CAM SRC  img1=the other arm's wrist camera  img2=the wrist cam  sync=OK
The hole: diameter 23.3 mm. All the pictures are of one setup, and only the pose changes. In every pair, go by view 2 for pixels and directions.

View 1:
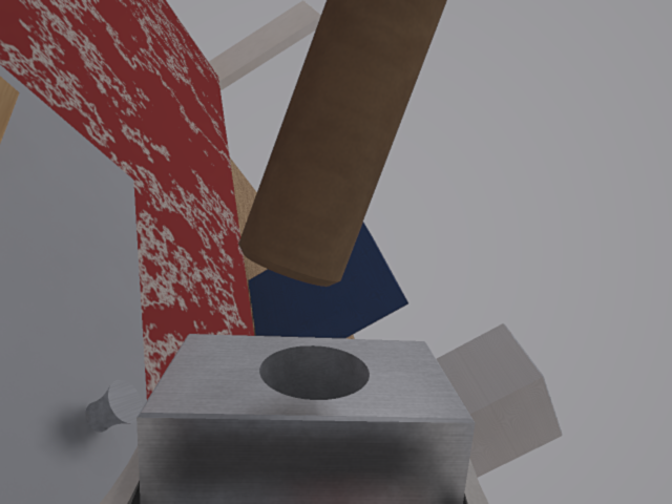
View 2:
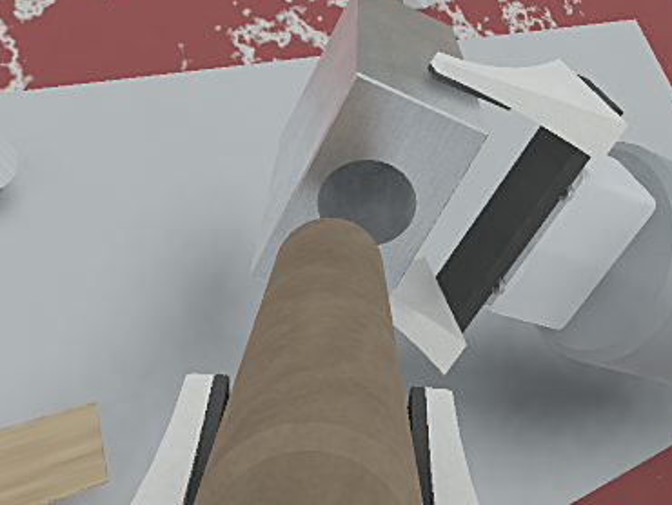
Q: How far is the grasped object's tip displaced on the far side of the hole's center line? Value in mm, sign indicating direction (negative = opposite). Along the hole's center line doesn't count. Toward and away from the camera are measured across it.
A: 4

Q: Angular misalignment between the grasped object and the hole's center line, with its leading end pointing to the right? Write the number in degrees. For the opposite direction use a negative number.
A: -1

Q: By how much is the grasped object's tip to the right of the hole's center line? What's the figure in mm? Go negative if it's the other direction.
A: -8

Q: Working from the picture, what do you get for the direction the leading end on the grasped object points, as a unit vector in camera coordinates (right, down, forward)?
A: [-0.04, -0.03, 1.00]

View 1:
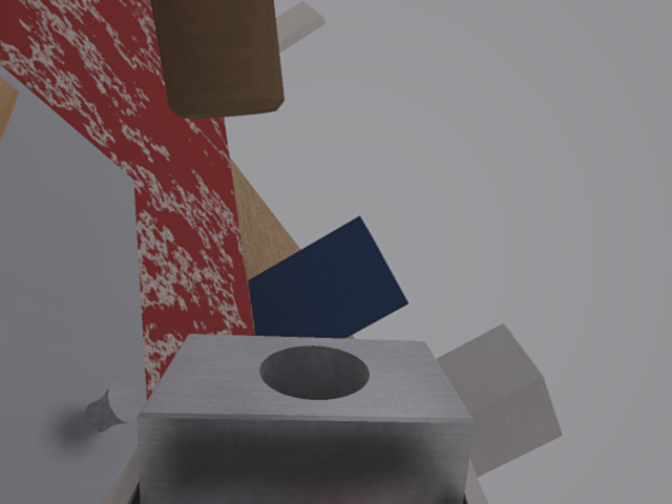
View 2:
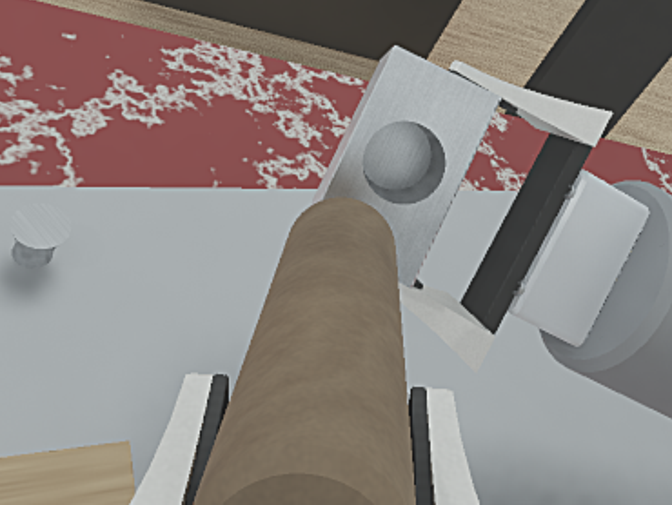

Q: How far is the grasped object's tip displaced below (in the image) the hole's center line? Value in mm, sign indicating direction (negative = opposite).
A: 14

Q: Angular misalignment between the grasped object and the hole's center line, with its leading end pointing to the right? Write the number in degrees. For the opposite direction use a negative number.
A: 3

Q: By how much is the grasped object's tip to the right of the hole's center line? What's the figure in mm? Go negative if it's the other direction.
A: -18

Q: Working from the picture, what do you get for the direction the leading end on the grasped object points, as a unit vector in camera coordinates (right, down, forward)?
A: [0.00, -0.10, 0.99]

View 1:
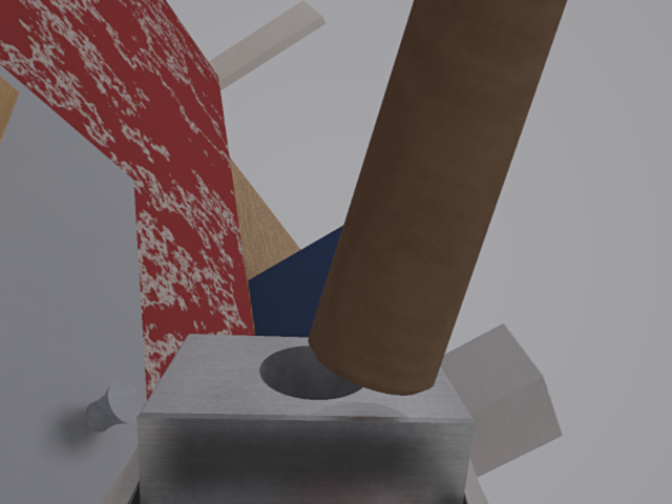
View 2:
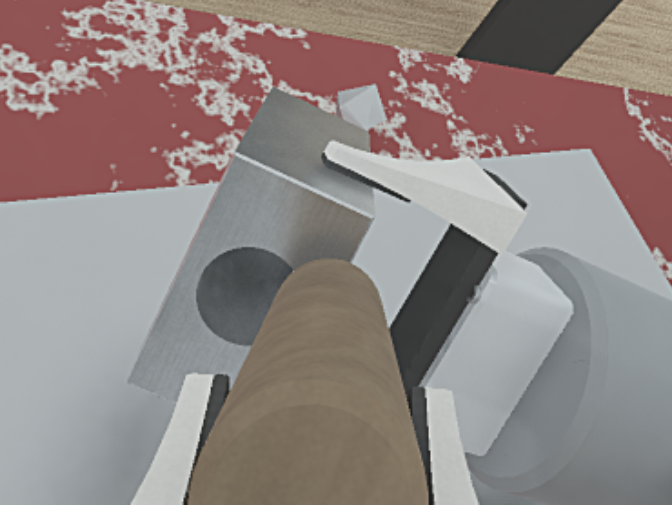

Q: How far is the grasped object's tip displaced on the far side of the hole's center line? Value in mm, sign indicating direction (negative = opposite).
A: -4

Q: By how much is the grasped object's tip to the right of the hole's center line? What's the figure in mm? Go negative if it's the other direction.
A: 17

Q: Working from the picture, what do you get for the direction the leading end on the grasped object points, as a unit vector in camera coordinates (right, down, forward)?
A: [-0.04, 0.11, 0.99]

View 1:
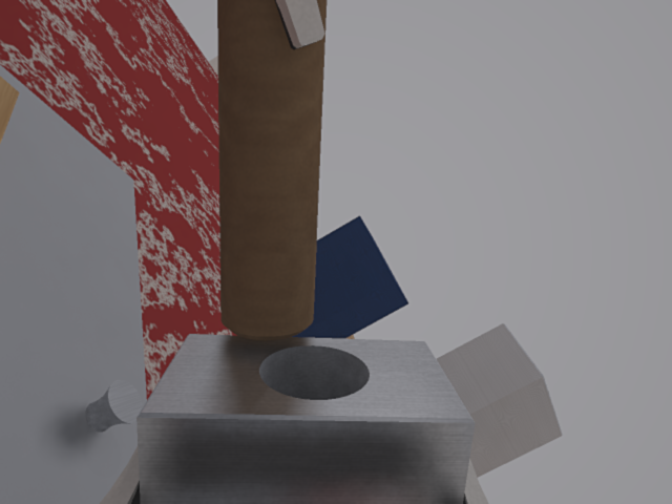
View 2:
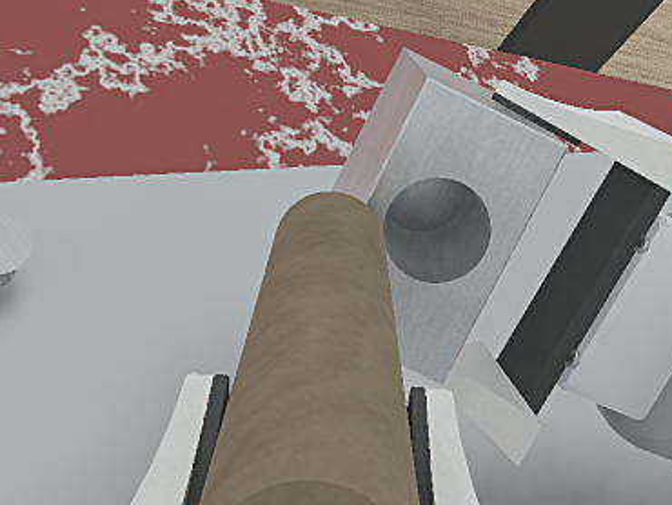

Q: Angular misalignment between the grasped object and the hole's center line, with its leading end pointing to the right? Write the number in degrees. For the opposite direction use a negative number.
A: 0

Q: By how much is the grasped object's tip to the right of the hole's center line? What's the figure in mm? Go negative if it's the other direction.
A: -23

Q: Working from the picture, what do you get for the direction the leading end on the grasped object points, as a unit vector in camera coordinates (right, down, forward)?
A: [-0.04, -0.12, 0.99]

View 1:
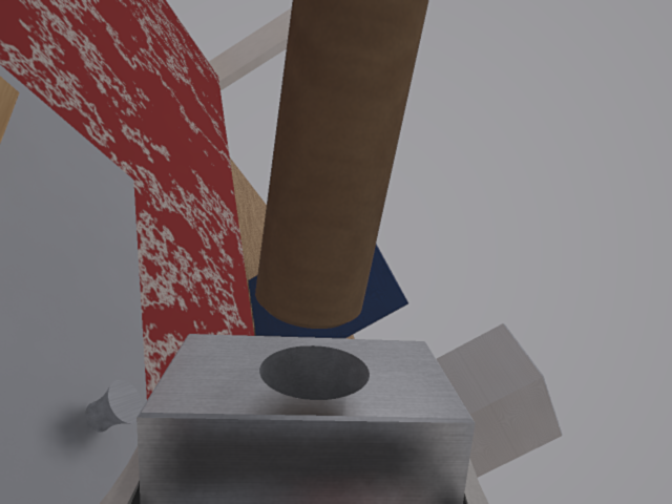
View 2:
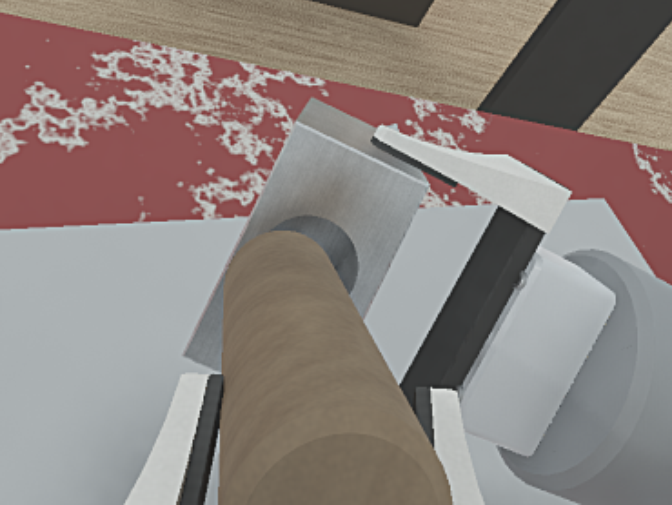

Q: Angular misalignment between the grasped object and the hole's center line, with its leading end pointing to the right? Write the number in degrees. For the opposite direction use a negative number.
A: -8

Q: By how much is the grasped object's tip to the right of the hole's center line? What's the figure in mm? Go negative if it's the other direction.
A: -5

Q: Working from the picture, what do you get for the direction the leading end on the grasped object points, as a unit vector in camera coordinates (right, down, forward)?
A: [-0.19, 0.01, 0.98]
